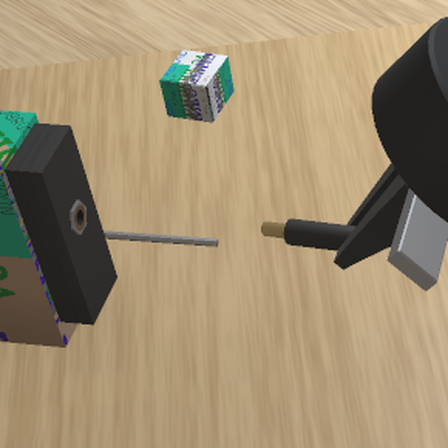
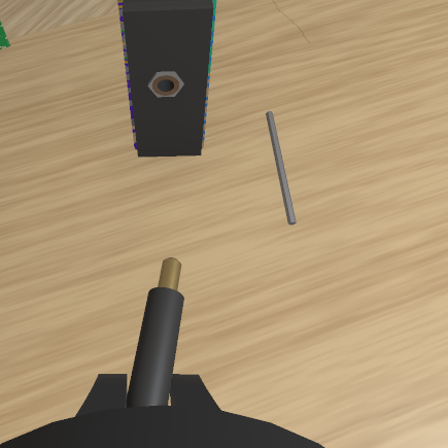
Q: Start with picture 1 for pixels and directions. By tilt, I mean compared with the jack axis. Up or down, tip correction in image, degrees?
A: Down 2°
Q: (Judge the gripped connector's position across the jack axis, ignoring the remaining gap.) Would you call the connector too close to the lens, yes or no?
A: Yes
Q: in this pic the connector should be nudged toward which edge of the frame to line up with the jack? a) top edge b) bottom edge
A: b
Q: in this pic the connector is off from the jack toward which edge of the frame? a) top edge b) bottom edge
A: a
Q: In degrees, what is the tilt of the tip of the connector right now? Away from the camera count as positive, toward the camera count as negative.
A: +12°
